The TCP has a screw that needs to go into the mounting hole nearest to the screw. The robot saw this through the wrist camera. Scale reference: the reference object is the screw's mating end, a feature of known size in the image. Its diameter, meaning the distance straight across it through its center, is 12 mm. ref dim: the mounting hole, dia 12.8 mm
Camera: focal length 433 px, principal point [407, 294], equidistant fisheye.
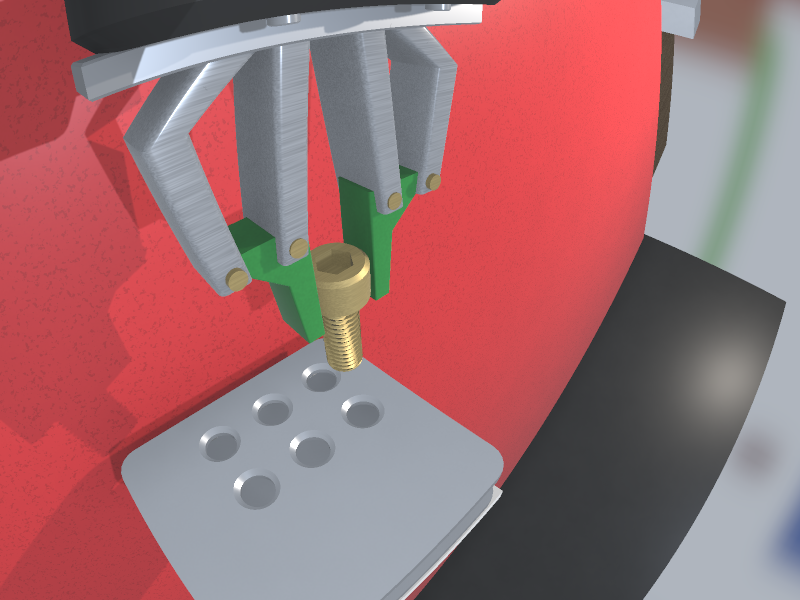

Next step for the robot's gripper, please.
Swing the screw's rear end 7.9° away from the camera, pivoting on its tip. Shift the screw 0.0048 m right and 0.0039 m away from the camera. Then guide it straight in.
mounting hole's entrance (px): [362, 410]
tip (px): [344, 358]
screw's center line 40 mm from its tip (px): [334, 263]
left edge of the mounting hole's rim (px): [346, 412]
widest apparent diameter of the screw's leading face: 35 px
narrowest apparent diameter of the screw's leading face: 28 px
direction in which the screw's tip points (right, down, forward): [-0.03, 0.72, 0.69]
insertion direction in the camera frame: [-0.03, 0.81, 0.59]
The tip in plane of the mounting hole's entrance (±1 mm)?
no
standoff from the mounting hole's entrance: 0.0328 m
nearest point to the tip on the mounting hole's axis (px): [358, 349]
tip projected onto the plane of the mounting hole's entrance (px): [350, 419]
